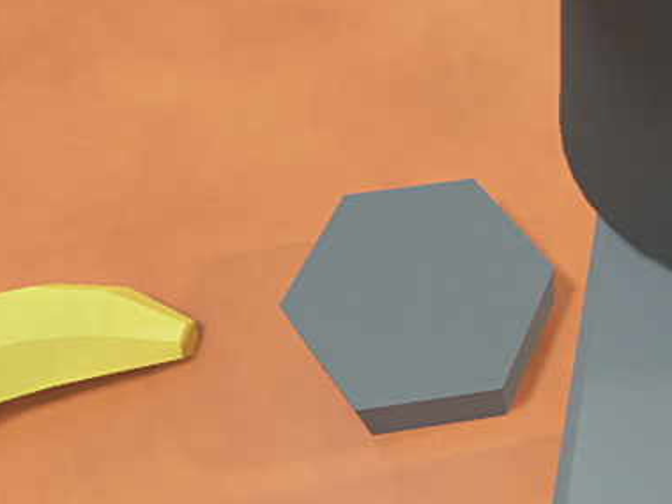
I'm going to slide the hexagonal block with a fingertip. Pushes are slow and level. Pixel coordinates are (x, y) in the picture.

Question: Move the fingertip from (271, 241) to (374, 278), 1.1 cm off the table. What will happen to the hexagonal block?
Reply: It slides along with almost no turn.
